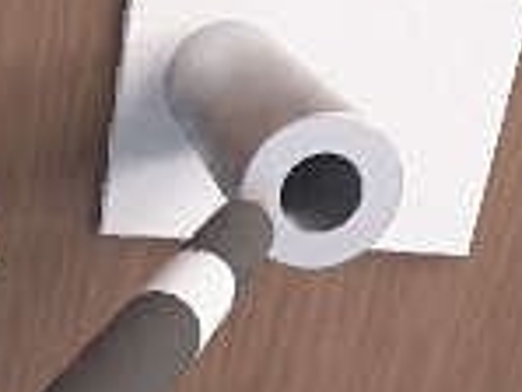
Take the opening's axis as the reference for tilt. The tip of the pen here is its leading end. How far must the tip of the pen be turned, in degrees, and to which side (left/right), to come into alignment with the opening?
22 degrees, left
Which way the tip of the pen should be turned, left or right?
It should be turned to the left.
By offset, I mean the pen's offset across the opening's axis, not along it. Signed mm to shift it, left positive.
-9.0 mm
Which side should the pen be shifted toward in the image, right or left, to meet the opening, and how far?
Right, 9.0 mm
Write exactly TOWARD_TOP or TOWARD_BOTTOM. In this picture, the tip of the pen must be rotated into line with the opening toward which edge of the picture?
TOWARD_TOP
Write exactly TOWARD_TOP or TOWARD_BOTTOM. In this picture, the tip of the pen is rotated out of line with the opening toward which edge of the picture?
TOWARD_BOTTOM
